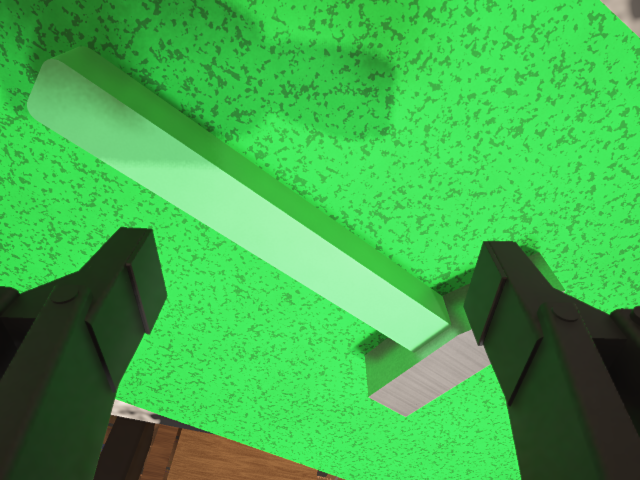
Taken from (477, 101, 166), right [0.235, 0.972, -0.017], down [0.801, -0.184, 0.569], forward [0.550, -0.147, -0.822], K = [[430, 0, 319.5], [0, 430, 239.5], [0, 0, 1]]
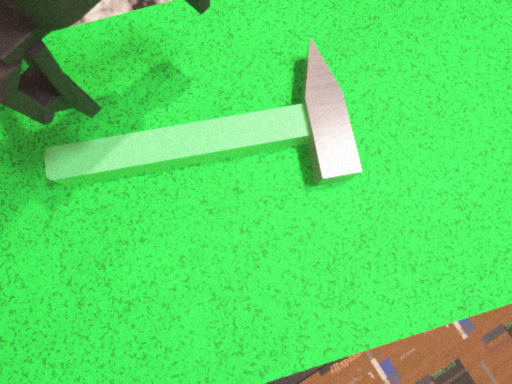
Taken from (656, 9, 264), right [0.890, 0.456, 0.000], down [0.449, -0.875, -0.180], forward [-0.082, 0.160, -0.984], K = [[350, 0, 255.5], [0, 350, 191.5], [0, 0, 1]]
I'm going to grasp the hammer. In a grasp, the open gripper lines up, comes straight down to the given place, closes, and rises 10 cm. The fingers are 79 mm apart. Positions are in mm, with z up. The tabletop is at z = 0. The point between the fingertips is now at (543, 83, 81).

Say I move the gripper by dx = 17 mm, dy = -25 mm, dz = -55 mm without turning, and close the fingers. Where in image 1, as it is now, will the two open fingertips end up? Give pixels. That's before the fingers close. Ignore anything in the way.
(166, 222) and (368, 229)

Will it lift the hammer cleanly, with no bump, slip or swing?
No

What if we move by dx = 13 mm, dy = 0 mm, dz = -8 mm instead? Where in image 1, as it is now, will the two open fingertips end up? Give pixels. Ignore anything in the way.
(189, 281) and (466, 291)

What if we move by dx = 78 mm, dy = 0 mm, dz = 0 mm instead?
(257, 433) and (481, 441)
